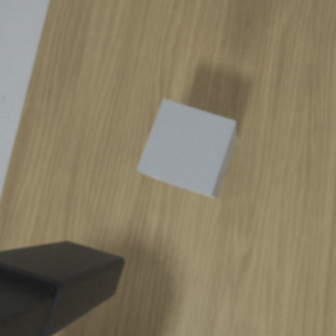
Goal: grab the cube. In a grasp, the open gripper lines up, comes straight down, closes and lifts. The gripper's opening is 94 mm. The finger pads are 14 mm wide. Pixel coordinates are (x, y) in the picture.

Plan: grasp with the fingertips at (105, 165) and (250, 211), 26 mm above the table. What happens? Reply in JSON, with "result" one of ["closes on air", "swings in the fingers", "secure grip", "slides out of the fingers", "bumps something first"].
{"result": "secure grip"}
